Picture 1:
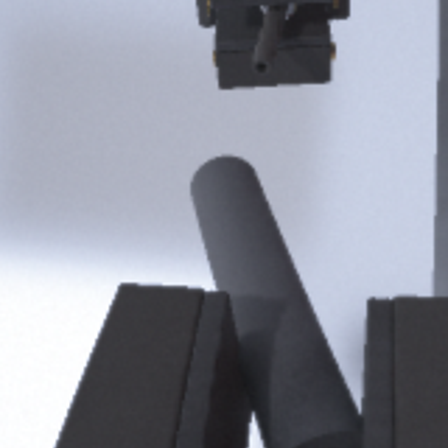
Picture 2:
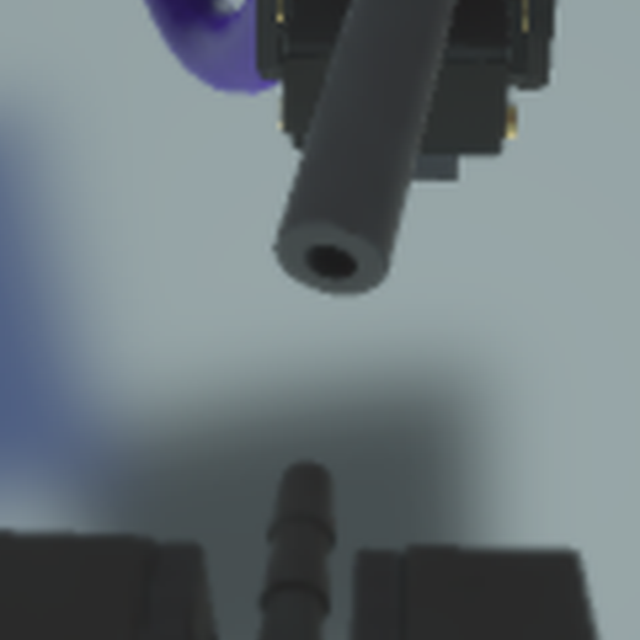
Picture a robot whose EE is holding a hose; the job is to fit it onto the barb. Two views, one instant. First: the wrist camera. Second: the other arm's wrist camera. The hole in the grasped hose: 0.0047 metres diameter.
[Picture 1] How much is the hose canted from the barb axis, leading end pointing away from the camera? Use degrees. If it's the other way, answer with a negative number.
15
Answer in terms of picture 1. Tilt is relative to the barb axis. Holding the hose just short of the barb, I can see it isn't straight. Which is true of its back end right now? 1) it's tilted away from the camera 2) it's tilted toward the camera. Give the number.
2
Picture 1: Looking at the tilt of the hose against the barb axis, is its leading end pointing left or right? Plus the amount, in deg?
left, 17 degrees
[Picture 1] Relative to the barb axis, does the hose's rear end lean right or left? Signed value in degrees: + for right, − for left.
17
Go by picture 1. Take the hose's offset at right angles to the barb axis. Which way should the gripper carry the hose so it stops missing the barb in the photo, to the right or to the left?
It should carry it to the right.
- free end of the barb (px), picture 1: (261, 67)
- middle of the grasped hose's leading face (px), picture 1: (223, 184)
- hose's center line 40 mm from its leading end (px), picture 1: (298, 396)
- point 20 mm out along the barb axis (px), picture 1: (243, 141)
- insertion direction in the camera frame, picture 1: [0.00, -0.73, 0.69]
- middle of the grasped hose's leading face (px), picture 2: (330, 262)
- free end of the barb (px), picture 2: (307, 480)
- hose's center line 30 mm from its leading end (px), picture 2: (397, 24)
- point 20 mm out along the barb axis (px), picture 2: (325, 309)
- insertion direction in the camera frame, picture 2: [0.00, 0.63, -0.78]
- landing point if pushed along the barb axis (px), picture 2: (304, 498)
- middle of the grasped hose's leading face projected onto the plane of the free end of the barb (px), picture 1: (253, 68)
